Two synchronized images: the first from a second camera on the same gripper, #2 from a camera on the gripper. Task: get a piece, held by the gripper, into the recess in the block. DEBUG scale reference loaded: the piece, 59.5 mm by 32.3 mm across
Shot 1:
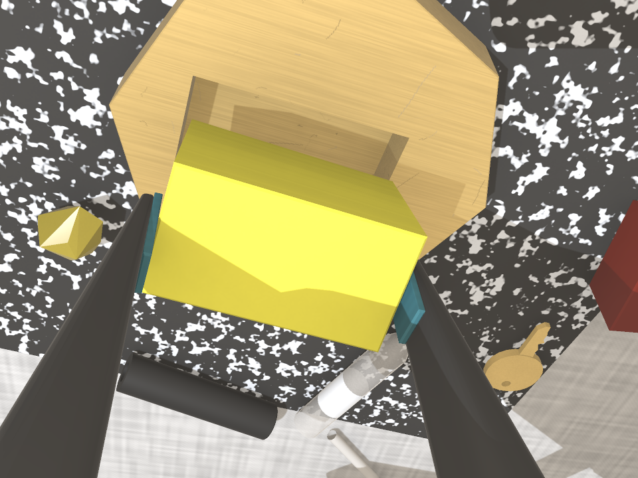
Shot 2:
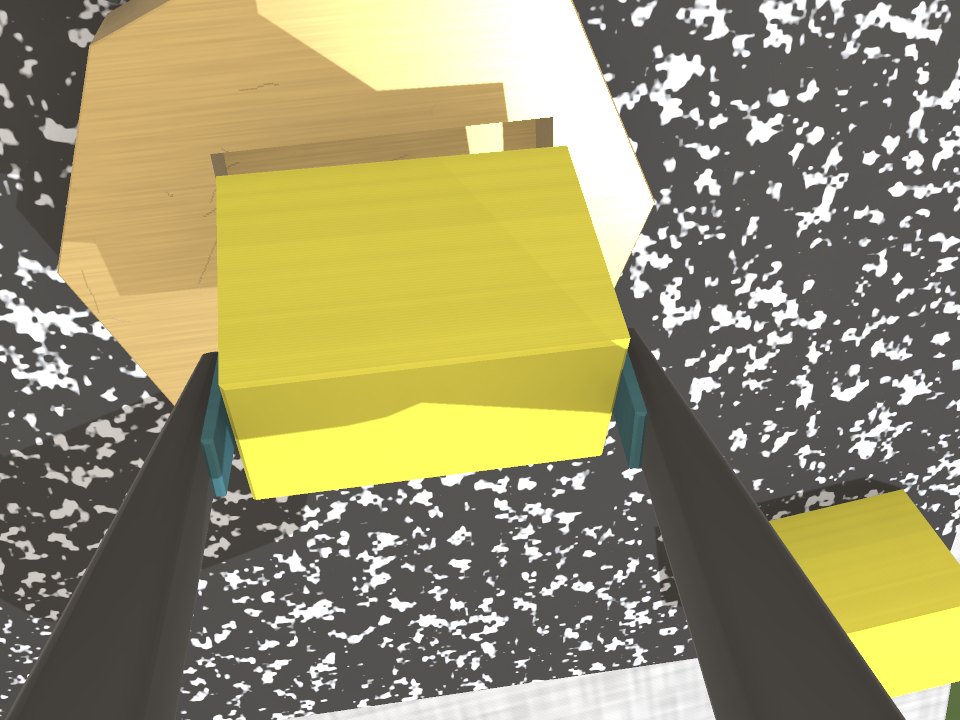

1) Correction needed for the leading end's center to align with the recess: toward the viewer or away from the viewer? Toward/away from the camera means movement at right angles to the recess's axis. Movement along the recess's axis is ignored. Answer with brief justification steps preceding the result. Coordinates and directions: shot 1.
Shot 1: leading end at [278, 202], recess at [286, 159]
Shot 2: leading end at [398, 226], recess at [394, 224]
Let g be the gap along the axis, d the offset away from shot 1's camera, and s the offset to the right in shot 1
s ≈ -1.5 mm
In shot 1 it looks 12.5 mm out along the axis: 0.55 g + 0.83 d + 0.01 s = 12.5
In shot 2 it looks 0.5 mm out along the axis: 0.45 g - 0.88 d + 0.12 s = 0.5
Solving: g = 13.5 mm, d = 6.1 mm
=> Toward
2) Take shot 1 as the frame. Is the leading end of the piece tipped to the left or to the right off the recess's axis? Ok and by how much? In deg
Left, 3 degrees
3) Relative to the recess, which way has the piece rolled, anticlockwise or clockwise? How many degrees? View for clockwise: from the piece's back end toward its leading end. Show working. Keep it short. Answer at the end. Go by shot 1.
Across its leading end, its midline runs from [179, 173] to [370, 229]
Matched to the recess, that would run from [178, 176] to [371, 226]
So it's rolled about 2° clockwise
=> Clockwise, 2 degrees
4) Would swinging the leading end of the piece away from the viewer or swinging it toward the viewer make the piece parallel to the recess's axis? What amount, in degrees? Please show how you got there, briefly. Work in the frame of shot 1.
Leading end at [278, 202]
30 mm back along its center line: [281, 241]
If it were straight, that would be at [271, 272]
The difference has a component of 27.5 px toward the viewer
At about 2.94 px/mm, that's 27.5 / 2.94 = 9.4 mm
Its back end leans asin(9.4 / 30) = 18° that way, so its leading end points away from the viewer
=> Toward, 18 degrees
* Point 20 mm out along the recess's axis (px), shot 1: [283, 199]
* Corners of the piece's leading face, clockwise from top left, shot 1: [193, 121], [389, 182], [353, 274], [165, 222]
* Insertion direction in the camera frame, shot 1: [0.01, -0.65, 0.76]
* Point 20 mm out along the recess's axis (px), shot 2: [403, 273]
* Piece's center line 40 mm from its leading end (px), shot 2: [427, 404]
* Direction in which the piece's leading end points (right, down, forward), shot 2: [-0.17, -0.79, 0.59]
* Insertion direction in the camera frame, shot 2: [-0.15, -0.56, 0.82]
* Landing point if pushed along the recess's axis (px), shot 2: [392, 195]
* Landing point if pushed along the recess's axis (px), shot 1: [280, 175]
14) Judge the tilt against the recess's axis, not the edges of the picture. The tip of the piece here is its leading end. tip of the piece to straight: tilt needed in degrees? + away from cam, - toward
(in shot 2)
+18°
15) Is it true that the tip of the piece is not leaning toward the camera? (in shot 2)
No
